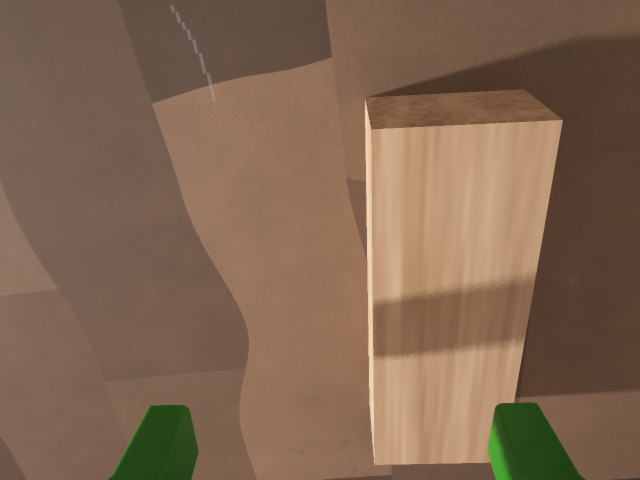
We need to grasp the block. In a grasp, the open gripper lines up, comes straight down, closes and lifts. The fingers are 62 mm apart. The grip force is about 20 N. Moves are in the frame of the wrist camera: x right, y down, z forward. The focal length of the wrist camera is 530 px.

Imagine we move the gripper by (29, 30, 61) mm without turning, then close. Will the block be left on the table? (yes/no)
yes

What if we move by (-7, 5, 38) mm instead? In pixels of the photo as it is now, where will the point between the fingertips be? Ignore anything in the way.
(311, 400)

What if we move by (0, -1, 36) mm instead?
(336, 381)
